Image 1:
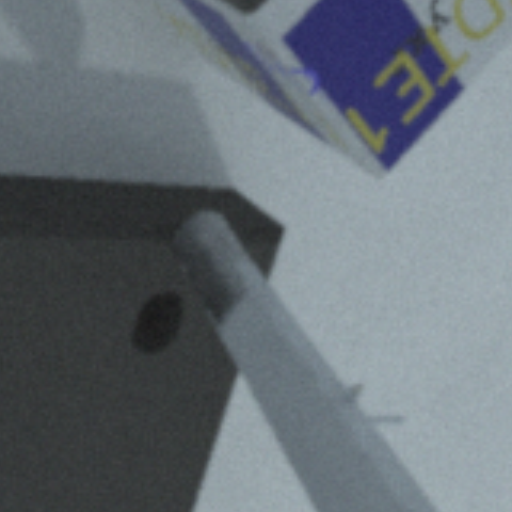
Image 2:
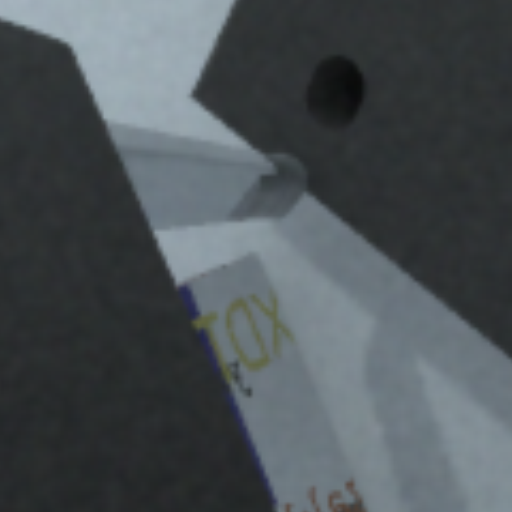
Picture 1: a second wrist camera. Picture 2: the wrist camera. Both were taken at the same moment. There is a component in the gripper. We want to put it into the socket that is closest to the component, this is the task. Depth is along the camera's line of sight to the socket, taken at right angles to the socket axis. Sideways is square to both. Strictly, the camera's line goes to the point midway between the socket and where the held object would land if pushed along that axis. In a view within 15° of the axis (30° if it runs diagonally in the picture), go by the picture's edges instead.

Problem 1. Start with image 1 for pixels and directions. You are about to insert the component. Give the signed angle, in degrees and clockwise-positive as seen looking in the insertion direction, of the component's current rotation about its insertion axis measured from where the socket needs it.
+6°
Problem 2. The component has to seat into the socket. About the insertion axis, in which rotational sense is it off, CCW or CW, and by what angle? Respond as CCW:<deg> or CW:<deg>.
CW:6
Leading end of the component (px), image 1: (196, 233)
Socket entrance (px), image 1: (158, 323)
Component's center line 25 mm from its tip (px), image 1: (338, 457)
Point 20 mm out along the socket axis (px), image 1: (293, 444)
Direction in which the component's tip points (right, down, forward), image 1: [-0.55, -0.69, 0.48]
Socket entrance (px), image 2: (335, 93)
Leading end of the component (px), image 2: (279, 187)
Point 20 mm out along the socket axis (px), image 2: (185, 147)
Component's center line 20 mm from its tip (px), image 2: (165, 183)
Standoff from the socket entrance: 1 mm
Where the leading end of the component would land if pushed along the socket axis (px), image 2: (285, 185)
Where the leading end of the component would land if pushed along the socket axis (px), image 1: (190, 228)
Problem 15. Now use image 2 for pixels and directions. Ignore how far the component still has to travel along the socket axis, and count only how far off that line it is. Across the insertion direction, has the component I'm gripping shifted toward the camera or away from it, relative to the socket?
It has shifted away from the camera.
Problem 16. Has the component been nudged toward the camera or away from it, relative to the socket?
Away from it
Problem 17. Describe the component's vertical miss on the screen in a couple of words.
Too far down
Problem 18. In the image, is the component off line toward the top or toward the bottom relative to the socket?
Toward the bottom
